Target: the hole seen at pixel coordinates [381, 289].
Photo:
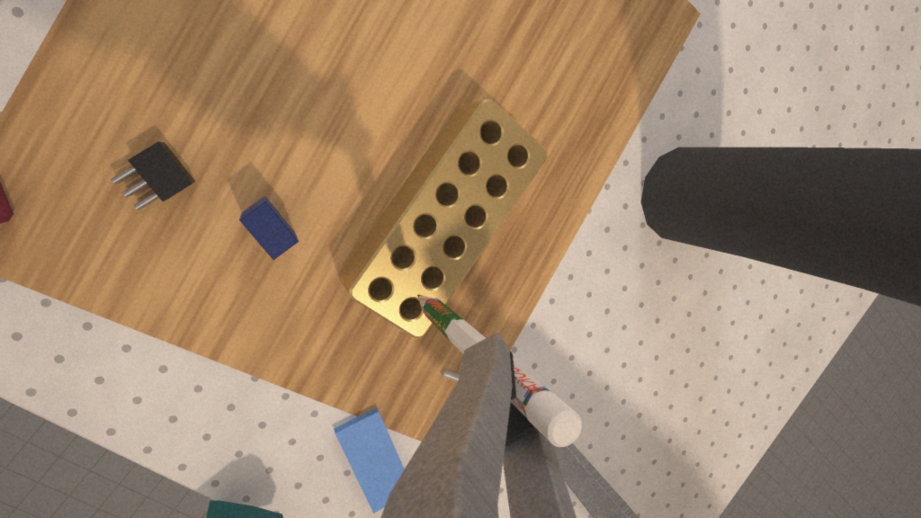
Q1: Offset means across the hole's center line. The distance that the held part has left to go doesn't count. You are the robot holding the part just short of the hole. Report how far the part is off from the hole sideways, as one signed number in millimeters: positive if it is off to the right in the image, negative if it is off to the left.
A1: +15.0 mm

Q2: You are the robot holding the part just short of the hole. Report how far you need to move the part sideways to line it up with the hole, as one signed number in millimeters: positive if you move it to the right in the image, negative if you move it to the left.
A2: -15.0 mm

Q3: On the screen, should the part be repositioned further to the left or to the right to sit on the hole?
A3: It should be repositioned further to the left.

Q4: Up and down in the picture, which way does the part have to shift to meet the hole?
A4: Down

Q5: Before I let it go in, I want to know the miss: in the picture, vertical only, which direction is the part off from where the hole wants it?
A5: Up

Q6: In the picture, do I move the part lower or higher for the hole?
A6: Move it lower in the picture.
